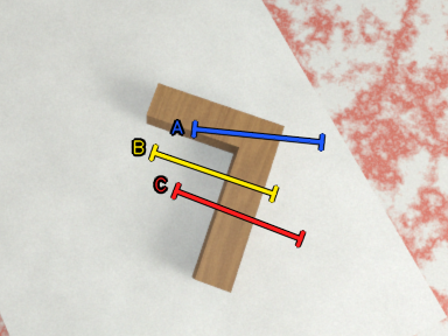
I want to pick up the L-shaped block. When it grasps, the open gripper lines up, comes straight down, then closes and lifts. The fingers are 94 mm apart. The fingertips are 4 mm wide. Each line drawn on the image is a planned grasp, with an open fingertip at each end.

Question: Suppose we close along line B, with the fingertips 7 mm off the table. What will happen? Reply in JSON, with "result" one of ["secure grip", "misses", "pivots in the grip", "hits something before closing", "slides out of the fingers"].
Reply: {"result": "secure grip"}
